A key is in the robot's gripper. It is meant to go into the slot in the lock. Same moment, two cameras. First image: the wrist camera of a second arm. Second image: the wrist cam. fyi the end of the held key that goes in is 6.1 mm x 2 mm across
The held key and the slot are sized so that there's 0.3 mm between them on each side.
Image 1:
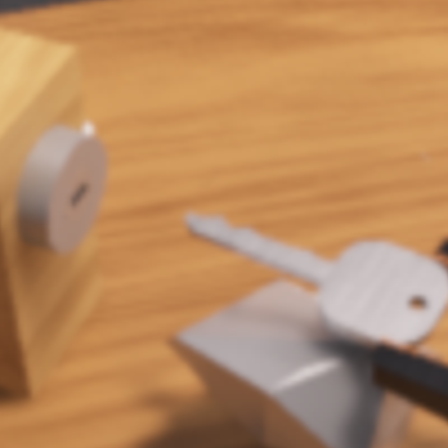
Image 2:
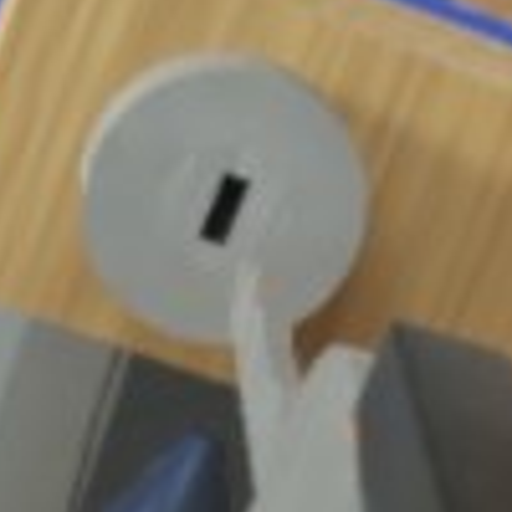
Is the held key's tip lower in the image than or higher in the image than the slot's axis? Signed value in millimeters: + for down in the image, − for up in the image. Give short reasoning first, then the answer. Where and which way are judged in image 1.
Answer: Tip at (187, 218), slot at (78, 194)
Gap along the axis ≈ 25.0 mm
Pushed straight in, it lands at (82, 187)
Its miss has a component of 7.7 px up in the image
Scale that way ≈ 4.67 px/mm
Offset = 7.7 / 4.67 = 1.6 mm
Answer: -1.6

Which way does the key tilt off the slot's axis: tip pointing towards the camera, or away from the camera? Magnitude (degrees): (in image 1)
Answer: away, 3°

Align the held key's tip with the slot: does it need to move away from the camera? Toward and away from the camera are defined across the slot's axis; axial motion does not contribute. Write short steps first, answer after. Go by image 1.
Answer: Image 1: tip at (187, 218), slot at (78, 194)
Image 2: tip at (252, 271), slot at (224, 209)
Let g be the gap along the axis, d the offset away from image 1's camera, and s the offset downward in image 1
s ≈ -1.6 mm
In image 1 it looks 23.2 mm out along the axis: 0.91 g + 0.41 d = 23.2
In image 2 it looks 0.8 mm across the axis (right is positive): 0.99 d + 0.1 s = 0.8
Solving: g = 25.1 mm, d = 1.0 mm
Answer: no

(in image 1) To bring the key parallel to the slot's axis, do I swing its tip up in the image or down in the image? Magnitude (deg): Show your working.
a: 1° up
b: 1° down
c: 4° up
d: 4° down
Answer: Tip at (187, 218)
50 mm back along its center line: (405, 303)
If it were straight, that would be at (414, 287)
The difference has a component of 18.3 px down in the image
At about 5.02 px/mm, that's 18.3 / 5.02 = 3.6 mm
Its rear end leans asin(3.6 / 50) = 4° that way, so its tip points up in the image
Answer: d

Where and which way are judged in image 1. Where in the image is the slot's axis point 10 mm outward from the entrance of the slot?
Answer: (120, 206)

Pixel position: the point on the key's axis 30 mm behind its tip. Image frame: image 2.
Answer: (285, 447)

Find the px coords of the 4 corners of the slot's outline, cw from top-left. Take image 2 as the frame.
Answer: (224, 170), (252, 180), (224, 247), (197, 237)

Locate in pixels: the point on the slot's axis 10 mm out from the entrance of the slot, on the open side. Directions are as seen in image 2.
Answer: (233, 240)

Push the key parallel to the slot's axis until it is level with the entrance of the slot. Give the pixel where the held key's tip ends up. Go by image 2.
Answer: (227, 189)
